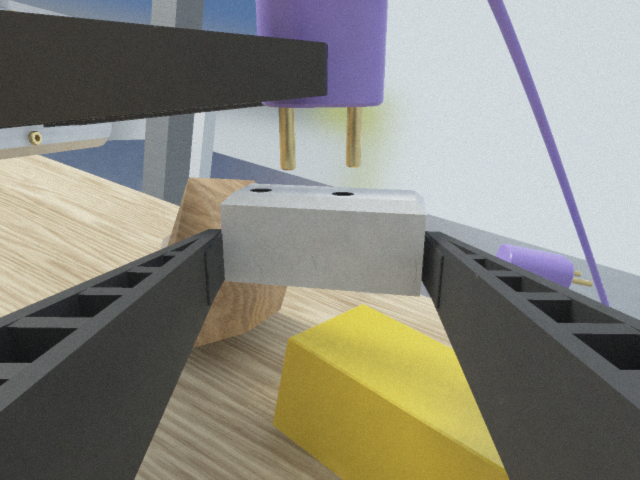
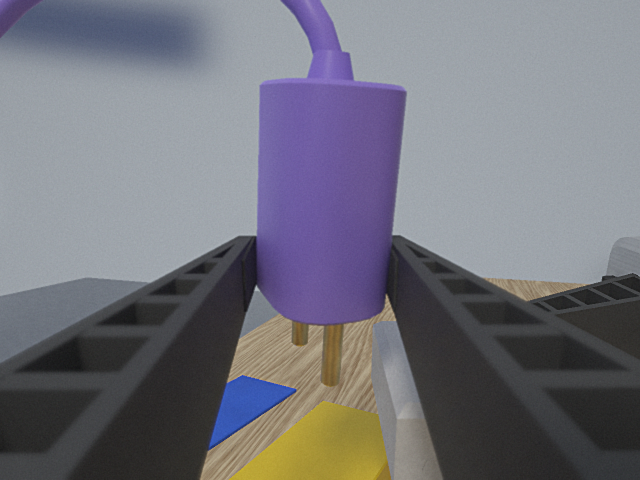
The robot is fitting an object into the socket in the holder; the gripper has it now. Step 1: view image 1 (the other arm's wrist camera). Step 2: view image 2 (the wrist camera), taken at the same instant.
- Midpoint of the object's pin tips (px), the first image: (321, 167)
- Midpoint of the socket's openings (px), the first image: (301, 192)
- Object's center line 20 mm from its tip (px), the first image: (321, 94)
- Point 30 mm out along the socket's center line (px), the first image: (301, 49)
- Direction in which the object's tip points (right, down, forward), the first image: [0.00, 0.94, 0.34]
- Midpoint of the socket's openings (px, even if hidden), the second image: (430, 366)
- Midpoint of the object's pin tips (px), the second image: (313, 361)
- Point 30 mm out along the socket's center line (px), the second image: (438, 249)
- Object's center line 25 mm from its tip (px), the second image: (319, 263)
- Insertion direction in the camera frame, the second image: [0.00, 0.96, 0.28]
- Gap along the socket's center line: 2 mm
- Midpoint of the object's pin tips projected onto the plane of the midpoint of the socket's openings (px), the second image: (313, 367)
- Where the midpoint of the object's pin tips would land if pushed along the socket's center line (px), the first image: (321, 174)

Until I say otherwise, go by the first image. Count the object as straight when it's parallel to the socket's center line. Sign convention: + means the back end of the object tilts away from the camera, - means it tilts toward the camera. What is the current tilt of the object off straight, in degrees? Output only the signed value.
-3

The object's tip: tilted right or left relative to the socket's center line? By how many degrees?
Right, 1 deg

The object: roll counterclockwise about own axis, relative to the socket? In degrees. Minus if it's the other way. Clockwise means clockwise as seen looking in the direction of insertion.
23

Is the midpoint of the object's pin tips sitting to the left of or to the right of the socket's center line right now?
Right

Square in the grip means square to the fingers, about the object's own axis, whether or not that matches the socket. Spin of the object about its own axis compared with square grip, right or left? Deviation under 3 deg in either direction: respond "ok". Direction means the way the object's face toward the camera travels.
Right

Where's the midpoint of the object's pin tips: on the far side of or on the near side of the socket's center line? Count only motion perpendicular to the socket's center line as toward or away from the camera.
Far side

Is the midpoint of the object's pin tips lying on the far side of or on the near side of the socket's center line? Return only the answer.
Far side

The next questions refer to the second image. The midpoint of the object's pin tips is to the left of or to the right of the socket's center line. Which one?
Left

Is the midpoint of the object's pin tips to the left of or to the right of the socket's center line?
Left
